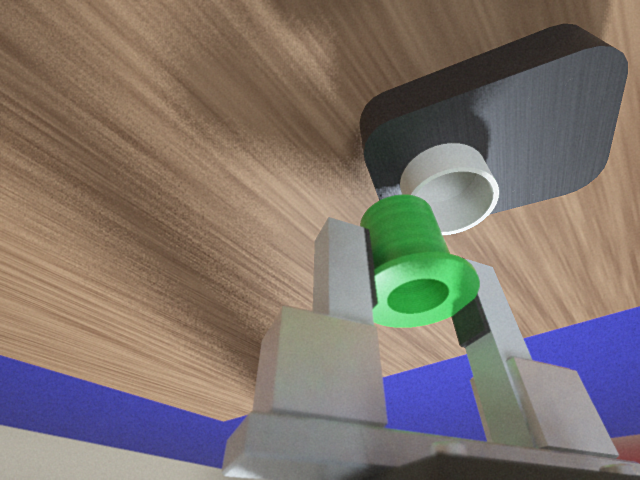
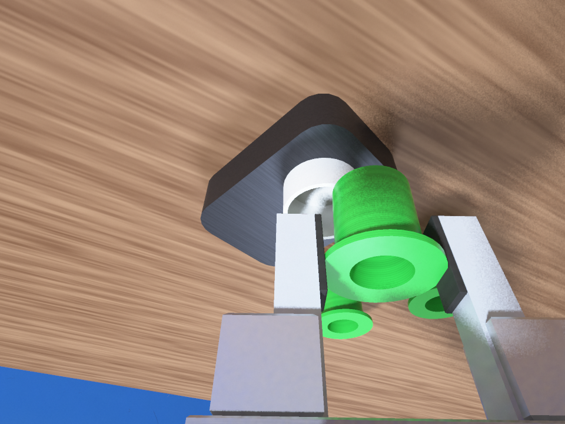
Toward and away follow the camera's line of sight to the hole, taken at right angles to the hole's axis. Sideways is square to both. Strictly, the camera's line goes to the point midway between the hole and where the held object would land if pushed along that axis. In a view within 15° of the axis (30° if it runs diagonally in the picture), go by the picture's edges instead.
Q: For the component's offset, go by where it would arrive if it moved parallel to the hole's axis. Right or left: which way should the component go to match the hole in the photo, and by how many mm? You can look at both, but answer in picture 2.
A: Left, 16.1 mm
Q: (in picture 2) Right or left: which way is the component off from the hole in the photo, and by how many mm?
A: Right, 16.1 mm
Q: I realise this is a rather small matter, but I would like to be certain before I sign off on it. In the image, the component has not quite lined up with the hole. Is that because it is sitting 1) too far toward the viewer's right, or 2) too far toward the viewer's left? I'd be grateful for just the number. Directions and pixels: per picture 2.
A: 1
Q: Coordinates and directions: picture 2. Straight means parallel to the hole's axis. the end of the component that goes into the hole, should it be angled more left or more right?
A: left
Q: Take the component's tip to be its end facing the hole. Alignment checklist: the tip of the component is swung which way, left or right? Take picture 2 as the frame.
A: right
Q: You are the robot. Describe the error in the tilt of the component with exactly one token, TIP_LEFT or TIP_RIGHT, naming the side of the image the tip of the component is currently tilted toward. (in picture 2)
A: TIP_RIGHT
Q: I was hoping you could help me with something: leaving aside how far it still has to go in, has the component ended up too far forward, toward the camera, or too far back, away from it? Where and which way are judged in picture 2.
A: forward
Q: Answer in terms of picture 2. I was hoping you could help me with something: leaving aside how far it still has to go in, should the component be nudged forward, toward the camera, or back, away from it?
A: back
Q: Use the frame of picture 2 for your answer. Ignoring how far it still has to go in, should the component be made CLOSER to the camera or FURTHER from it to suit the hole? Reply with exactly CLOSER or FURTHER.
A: FURTHER
